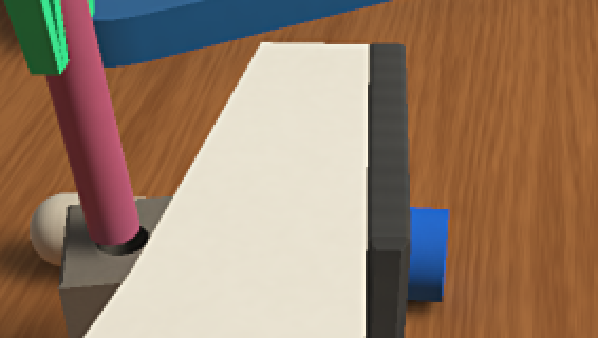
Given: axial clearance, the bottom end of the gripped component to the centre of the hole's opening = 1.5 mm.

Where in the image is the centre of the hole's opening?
(122, 239)
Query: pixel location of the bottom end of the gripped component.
(115, 232)
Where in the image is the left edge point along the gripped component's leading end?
(94, 236)
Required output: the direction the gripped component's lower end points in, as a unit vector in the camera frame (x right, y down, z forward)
[0.07, 0.75, 0.65]
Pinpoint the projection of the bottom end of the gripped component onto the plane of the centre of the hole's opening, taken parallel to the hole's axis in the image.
(116, 239)
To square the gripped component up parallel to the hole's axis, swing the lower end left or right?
Left
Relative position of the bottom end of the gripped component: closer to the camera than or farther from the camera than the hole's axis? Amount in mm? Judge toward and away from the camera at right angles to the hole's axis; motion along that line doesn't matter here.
0 mm
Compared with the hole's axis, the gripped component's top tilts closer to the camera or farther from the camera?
Closer
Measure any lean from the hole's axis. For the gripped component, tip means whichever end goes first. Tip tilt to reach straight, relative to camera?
4° toward the camera.
